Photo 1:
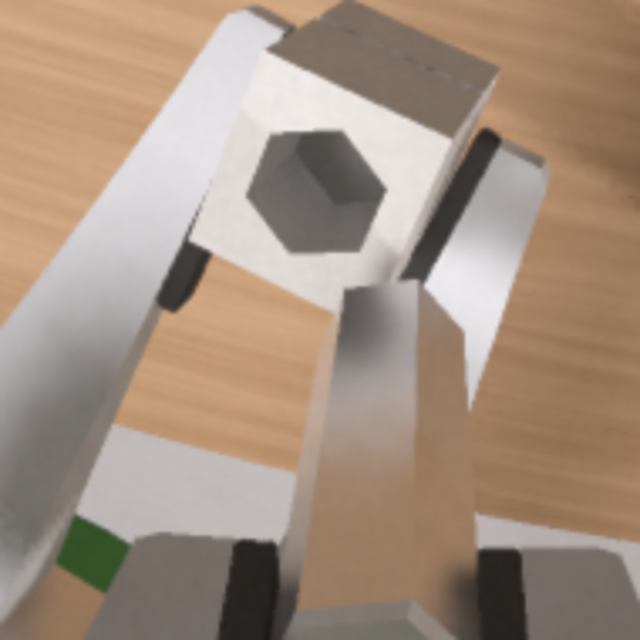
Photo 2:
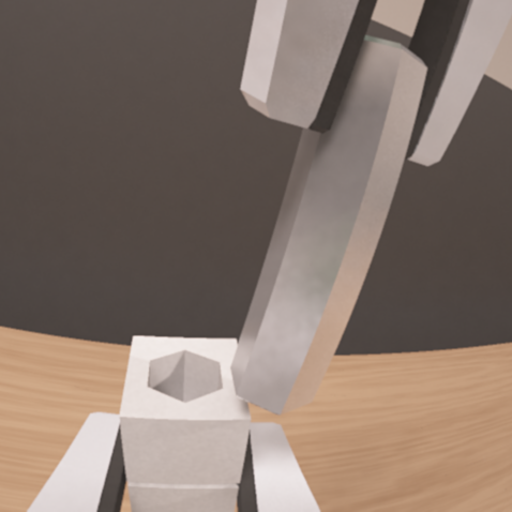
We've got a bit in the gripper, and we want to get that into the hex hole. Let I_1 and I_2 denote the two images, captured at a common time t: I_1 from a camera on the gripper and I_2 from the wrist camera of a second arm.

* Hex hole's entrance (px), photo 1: [315, 193]
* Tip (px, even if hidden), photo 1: [391, 336]
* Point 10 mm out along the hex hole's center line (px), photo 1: [270, 240]
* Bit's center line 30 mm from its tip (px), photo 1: [376, 597]
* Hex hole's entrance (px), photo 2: [185, 374]
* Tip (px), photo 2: [268, 389]
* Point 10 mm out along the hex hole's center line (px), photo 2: [187, 307]
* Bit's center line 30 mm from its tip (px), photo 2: [359, 118]
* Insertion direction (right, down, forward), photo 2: [-0.06, 0.96, 0.26]
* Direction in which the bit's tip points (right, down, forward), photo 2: [-0.25, 0.95, 0.19]
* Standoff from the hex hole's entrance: 2.9 mm
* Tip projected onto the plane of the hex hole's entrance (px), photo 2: [265, 407]
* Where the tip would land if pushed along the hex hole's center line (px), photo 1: [400, 320]
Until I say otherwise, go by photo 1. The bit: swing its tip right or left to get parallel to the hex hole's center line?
Right
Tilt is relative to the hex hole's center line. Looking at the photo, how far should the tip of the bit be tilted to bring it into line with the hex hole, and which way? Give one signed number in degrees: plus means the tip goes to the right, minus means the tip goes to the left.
11°
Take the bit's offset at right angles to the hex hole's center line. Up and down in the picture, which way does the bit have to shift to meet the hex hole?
Up
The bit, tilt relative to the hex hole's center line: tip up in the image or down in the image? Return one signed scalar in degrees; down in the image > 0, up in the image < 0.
-2
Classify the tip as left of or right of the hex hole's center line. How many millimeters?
Right, 6.0 mm
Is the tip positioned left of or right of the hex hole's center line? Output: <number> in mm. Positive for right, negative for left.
6.0
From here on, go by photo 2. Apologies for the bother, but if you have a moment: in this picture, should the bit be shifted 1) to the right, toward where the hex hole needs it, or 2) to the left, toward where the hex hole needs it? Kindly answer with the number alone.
2
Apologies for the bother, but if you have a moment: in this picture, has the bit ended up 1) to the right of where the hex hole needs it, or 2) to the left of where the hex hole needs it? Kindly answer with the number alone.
1
